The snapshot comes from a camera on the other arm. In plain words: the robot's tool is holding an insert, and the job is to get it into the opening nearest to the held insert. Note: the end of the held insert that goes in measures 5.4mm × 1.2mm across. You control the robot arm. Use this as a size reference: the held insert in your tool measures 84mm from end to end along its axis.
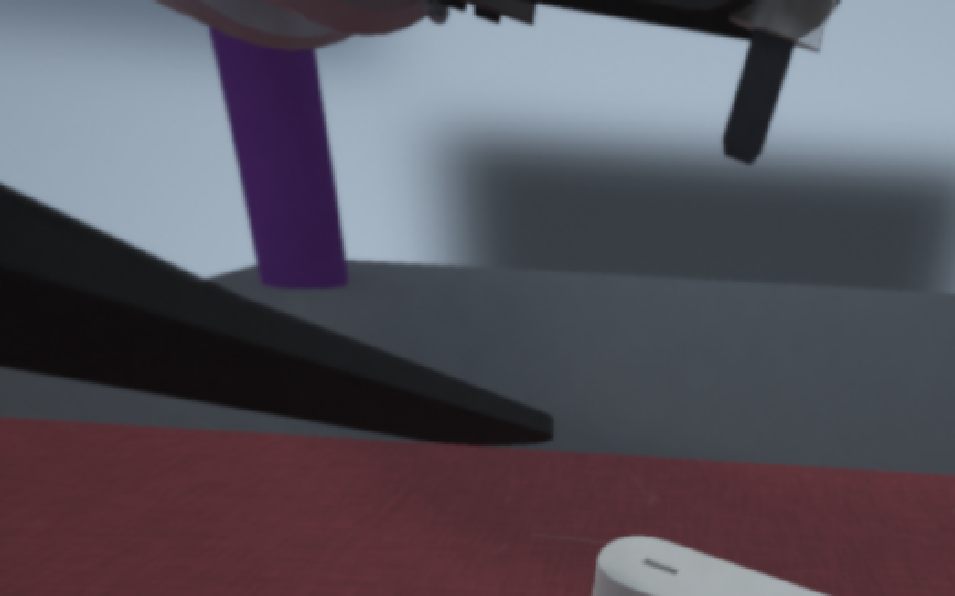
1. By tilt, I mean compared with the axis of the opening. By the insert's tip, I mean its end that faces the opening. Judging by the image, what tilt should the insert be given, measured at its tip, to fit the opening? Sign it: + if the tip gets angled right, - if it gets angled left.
6°
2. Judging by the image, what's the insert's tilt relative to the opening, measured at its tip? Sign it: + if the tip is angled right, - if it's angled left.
-6°
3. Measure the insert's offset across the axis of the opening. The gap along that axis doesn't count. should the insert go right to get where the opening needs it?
yes
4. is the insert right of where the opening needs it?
no
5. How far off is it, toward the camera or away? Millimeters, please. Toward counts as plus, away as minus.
-1 mm
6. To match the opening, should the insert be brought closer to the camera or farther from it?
Closer
